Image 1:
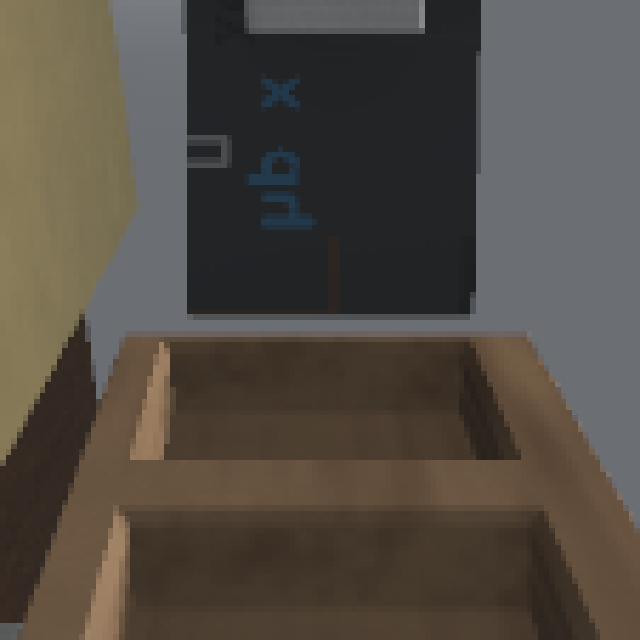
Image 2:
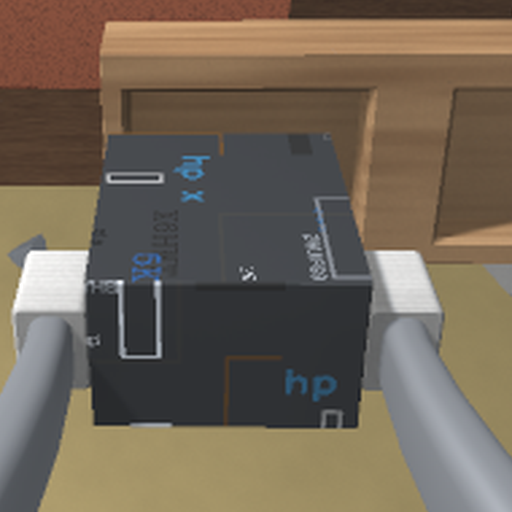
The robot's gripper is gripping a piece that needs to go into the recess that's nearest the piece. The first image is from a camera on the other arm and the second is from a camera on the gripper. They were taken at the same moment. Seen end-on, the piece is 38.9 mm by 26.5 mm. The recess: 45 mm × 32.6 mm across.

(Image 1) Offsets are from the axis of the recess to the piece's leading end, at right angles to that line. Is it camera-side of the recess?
No.
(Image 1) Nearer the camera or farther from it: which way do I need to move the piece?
Nearer the camera.
